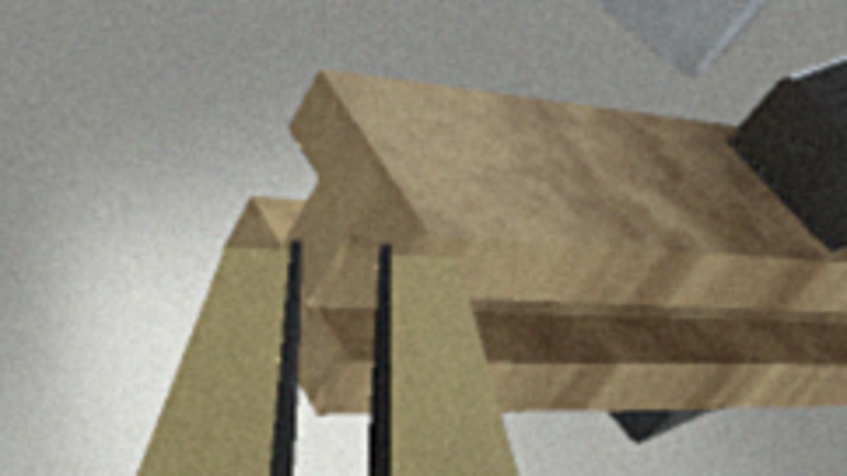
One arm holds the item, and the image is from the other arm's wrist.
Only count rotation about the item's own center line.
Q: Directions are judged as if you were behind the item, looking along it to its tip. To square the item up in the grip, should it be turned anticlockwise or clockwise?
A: anticlockwise
